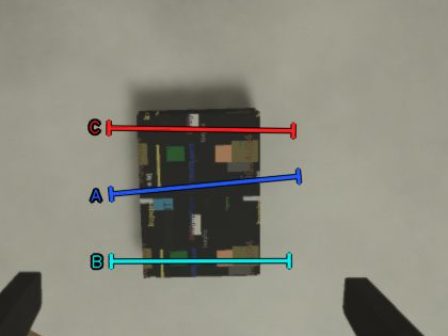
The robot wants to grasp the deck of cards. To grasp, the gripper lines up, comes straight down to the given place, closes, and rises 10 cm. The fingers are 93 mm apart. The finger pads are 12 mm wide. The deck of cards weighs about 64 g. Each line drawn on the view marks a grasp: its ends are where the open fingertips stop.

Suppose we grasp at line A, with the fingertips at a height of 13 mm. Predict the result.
It's held firmly, and lifts cleanly.
